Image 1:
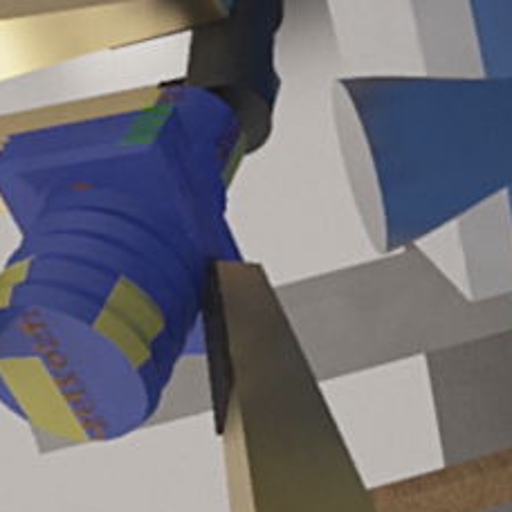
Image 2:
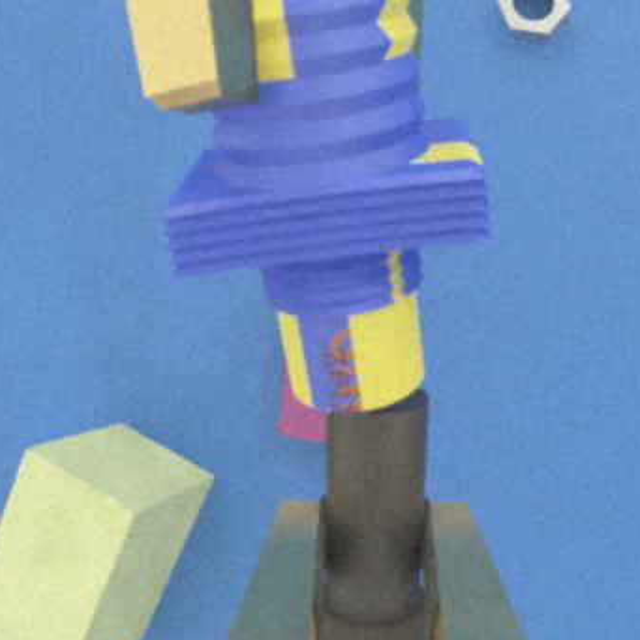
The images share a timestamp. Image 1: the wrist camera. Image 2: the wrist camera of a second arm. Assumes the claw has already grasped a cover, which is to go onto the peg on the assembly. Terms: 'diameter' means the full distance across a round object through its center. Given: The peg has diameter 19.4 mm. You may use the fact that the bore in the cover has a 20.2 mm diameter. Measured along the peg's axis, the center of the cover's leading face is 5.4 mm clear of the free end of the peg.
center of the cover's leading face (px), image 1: [190, 134]
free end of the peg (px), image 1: [226, 122]
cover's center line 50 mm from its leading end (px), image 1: [100, 297]
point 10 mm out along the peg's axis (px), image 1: [224, 153]
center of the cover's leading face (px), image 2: [358, 378]
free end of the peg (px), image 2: [377, 395]
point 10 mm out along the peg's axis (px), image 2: [378, 344]
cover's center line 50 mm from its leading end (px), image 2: [315, 102]
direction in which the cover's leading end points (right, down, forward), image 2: [0.13, 0.76, 0.64]
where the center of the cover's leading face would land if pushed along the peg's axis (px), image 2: [357, 406]
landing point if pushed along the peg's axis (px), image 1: [192, 117]
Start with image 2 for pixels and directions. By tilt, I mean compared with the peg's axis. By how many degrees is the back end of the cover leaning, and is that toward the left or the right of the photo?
8°, toward the left.
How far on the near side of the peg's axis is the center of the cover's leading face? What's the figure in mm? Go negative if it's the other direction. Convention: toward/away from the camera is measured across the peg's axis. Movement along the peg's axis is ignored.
6.1
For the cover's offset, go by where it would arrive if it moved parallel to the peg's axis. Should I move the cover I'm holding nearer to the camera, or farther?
I should move it farther.
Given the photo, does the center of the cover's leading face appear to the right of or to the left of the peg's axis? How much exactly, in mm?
left, 3.6 mm
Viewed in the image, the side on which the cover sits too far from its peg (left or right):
Left
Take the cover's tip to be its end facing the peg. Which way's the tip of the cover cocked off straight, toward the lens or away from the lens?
Away
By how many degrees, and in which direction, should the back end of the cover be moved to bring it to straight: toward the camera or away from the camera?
12°, away from the camera
